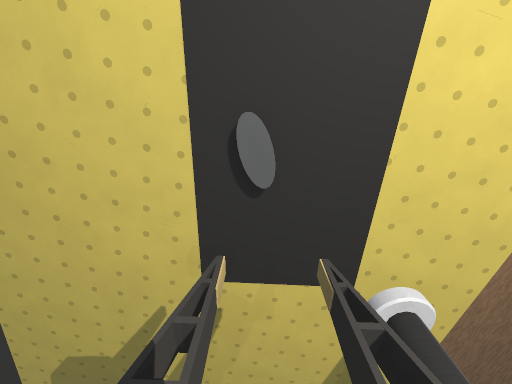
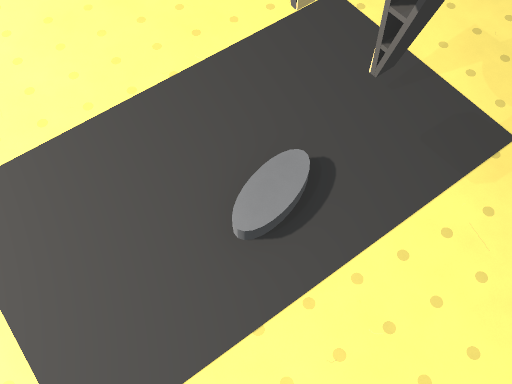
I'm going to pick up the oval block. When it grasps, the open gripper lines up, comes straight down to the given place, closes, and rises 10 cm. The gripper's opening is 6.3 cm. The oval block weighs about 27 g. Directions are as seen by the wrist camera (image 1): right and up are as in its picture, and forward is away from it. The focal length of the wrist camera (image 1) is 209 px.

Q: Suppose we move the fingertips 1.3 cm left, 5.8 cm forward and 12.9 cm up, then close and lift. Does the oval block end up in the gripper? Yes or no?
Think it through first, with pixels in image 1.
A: Open fingertips: [220, 108] and [286, 110]
Their height above the table: 1.1 cm
Way in: clear.
The fingers overlap it by 0.2 cm from their tips.
They meet a corner or a slope.
That's too steep for friction to hold.
Answer: No
